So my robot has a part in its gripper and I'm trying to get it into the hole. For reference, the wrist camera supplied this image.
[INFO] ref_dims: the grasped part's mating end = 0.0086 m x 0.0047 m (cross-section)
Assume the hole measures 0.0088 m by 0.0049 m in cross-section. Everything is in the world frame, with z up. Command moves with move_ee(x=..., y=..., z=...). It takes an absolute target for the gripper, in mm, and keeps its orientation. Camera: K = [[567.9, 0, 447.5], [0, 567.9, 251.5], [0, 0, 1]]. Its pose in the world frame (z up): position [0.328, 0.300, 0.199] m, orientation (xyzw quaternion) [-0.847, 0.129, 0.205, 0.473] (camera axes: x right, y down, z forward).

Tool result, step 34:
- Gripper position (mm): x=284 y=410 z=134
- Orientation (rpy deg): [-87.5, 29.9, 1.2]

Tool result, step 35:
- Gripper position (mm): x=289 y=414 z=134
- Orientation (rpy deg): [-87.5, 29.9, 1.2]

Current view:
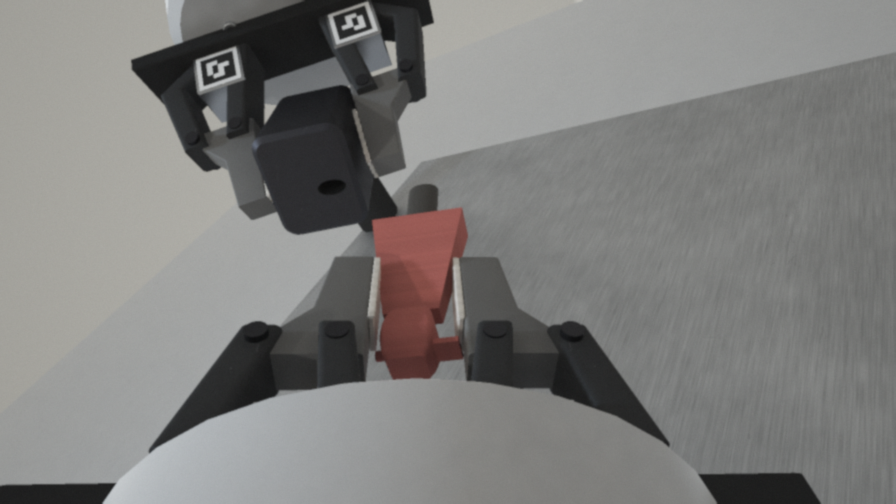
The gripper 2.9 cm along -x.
move_ee(x=260, y=414, z=134)
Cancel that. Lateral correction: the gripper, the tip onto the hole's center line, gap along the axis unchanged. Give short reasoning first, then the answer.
Now at x=289 y=414 z=134
Move by x=-27 y=0 z=9
x: 289 - 27 = 262
y: 414 + 0 = 414
z: 134 + 9 = 143
Answer: move_ee(x=262, y=414, z=143)
